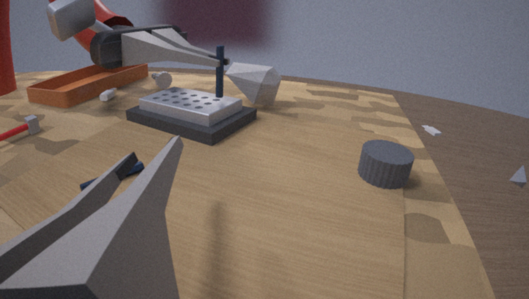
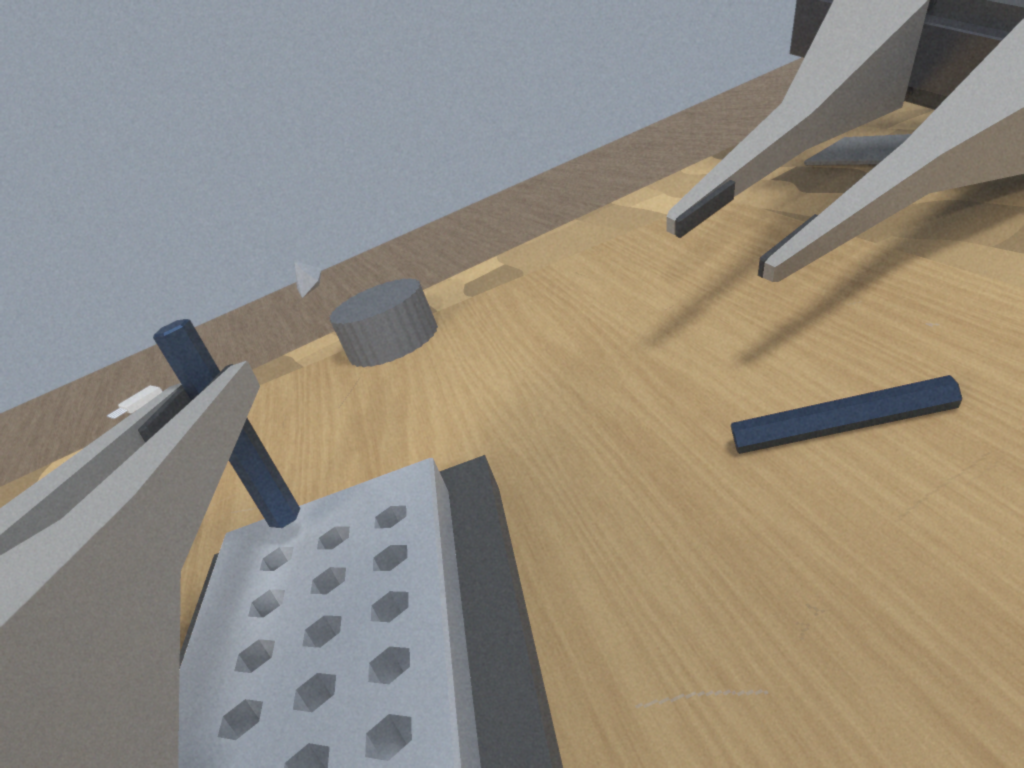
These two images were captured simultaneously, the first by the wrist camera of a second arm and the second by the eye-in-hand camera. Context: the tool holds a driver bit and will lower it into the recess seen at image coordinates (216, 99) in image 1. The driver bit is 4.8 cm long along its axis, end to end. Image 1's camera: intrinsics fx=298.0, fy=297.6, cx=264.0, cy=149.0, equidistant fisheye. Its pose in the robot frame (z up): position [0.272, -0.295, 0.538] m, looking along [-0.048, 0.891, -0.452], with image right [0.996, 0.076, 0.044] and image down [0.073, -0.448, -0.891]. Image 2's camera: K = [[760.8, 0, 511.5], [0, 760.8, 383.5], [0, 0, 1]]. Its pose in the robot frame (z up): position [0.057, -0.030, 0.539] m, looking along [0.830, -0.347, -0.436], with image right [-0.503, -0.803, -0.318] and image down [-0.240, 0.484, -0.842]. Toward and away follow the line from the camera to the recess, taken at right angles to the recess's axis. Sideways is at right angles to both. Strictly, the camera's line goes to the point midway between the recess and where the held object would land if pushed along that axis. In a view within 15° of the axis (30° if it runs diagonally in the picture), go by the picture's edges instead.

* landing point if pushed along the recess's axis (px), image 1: (219, 101)
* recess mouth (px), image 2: (276, 558)
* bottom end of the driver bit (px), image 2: (286, 519)
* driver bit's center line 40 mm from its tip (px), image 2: (192, 363)
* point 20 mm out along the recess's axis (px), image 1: (216, 79)
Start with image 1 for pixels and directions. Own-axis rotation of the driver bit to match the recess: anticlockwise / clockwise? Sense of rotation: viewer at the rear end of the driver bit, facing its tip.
anticlockwise
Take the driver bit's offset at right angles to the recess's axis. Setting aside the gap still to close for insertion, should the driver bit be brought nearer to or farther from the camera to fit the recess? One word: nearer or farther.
farther
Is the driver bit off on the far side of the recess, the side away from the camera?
No
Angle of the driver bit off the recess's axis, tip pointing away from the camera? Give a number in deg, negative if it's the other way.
0
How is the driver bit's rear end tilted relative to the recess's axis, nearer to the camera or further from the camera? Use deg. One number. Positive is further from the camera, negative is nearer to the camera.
0
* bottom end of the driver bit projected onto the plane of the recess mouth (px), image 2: (295, 535)
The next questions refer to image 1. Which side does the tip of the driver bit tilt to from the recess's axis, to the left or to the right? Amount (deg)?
left, 1°
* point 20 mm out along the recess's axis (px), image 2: (232, 485)
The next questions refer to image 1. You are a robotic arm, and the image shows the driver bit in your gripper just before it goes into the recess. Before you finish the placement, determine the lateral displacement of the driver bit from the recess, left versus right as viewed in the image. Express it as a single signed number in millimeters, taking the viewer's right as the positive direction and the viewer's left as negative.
+3 mm
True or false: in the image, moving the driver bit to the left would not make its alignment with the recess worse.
True
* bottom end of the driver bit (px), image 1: (219, 97)
